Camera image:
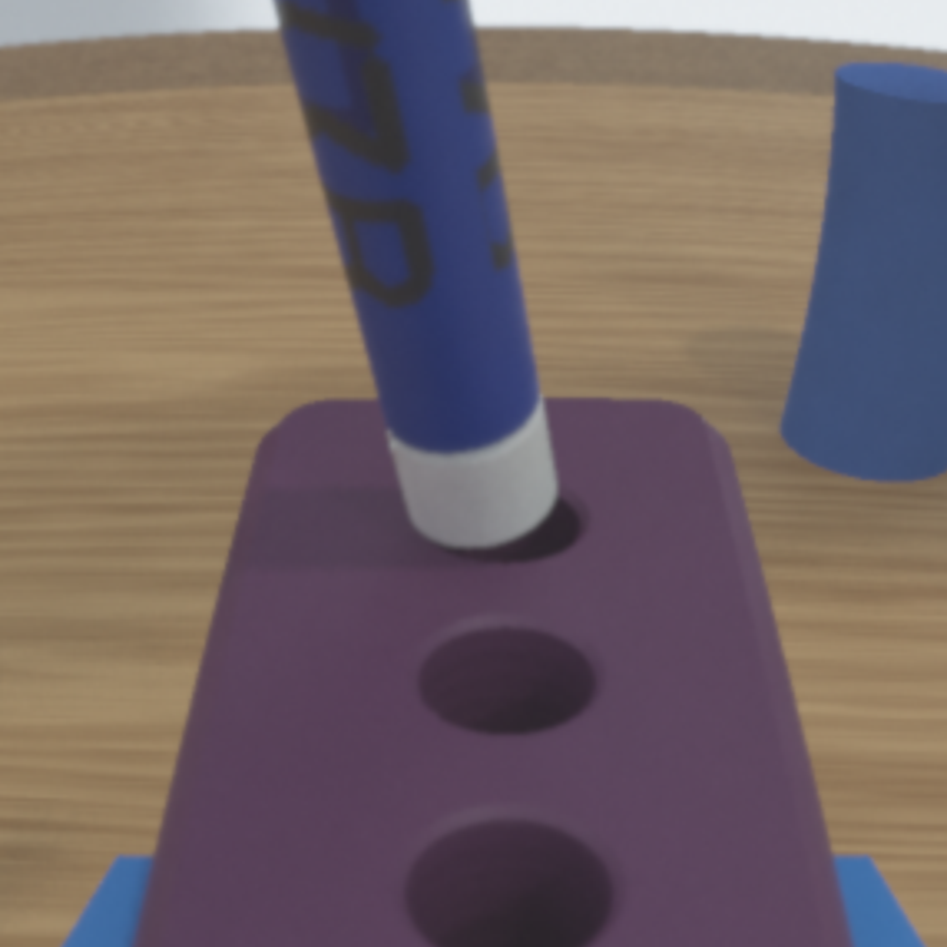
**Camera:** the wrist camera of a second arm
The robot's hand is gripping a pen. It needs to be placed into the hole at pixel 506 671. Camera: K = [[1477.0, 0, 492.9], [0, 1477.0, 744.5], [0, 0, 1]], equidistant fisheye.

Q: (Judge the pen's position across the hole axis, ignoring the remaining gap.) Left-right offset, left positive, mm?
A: 1.6 mm

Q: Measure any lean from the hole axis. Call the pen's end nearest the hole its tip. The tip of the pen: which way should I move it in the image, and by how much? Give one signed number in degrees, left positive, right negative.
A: 8.8°

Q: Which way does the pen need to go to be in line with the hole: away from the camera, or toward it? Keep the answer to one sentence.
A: It needs to go toward the camera.

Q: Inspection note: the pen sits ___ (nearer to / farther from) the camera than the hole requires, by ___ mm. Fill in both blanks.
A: Farther from, 17.1 mm

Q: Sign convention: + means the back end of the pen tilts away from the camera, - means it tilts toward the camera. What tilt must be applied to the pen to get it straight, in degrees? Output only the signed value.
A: +11.7
